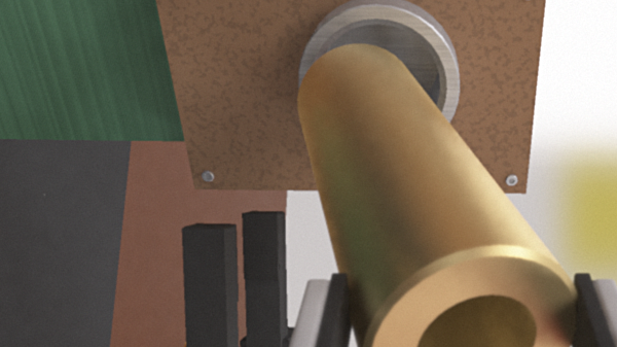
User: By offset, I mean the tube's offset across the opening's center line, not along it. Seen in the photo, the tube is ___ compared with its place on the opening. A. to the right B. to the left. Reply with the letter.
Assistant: B

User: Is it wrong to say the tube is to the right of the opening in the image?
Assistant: Yes

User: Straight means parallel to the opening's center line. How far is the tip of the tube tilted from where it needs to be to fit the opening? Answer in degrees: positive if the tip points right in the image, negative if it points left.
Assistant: -15°

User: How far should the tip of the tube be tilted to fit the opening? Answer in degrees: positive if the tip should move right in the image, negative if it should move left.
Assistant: +15°

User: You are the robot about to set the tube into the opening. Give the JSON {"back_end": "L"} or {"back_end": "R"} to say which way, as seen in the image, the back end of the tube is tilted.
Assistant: {"back_end": "R"}

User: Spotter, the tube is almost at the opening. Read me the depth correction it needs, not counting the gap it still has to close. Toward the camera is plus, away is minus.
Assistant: +3 mm

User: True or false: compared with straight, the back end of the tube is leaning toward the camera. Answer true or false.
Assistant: true

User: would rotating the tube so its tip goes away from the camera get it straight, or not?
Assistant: no
